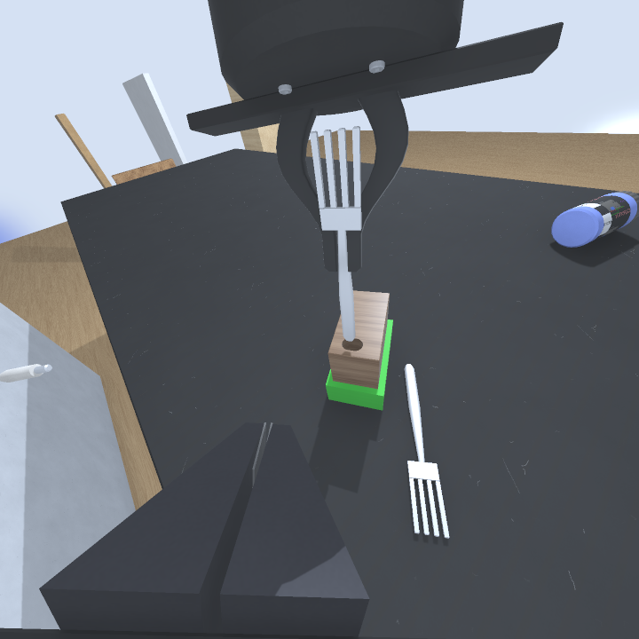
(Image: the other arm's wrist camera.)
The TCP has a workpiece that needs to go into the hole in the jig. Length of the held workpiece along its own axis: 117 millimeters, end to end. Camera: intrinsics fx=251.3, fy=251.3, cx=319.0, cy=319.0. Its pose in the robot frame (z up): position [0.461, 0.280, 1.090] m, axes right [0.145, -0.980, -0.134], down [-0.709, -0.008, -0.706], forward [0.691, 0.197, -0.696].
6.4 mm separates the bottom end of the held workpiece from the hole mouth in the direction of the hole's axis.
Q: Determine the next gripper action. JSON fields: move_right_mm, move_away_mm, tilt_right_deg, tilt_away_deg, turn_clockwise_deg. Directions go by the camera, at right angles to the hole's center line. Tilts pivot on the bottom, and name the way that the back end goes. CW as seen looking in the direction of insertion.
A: {"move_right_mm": 1.7, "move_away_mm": 1.0, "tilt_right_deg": 0, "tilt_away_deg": 0, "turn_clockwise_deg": 0}
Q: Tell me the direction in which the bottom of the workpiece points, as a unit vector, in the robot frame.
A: [-0.01, 0.00, -1.00]
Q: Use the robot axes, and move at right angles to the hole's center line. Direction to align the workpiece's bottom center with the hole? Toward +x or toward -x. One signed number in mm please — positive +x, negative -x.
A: 1
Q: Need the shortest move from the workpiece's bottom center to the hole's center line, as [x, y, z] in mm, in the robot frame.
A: [1.2, -1.6, 0.0]
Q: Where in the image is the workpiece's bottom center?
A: (349, 339)
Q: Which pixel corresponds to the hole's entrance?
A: (352, 344)
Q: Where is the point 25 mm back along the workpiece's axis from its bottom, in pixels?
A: (347, 313)
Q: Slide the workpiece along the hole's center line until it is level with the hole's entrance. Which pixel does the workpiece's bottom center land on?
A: (349, 345)
